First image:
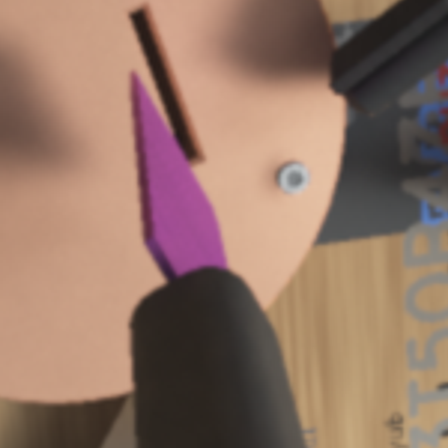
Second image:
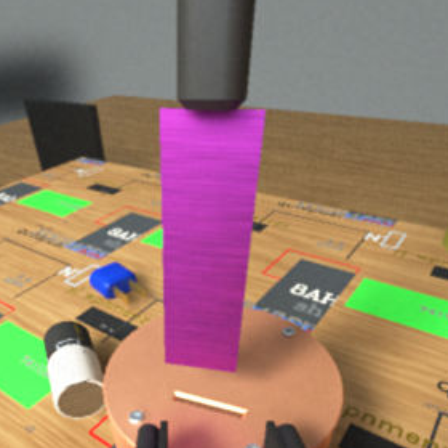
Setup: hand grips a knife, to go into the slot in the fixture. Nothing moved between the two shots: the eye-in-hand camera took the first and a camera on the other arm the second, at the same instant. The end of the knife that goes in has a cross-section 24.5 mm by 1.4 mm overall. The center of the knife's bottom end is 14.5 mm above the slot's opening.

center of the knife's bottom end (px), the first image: [172, 139]
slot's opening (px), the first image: [165, 87]
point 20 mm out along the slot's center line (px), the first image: [188, 115]
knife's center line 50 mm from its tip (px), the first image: [191, 256]
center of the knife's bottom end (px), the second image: [199, 367]
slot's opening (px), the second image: [208, 404]
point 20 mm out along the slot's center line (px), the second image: [208, 364]
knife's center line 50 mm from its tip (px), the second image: [206, 214]
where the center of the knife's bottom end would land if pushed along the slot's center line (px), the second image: [200, 396]
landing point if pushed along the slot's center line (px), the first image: [155, 118]

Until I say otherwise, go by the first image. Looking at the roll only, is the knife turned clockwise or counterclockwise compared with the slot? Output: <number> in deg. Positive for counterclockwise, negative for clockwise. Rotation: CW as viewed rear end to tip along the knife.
9

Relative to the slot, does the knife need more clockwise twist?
Yes.

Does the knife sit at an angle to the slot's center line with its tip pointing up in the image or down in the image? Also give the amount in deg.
up, 3°

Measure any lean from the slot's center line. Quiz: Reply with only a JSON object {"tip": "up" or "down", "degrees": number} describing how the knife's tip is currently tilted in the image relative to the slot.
{"tip": "up", "degrees": 3}

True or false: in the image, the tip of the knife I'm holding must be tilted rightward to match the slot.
False

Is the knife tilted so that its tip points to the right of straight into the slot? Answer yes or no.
yes

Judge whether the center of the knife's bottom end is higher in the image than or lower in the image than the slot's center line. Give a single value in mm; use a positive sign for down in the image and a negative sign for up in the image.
4.9
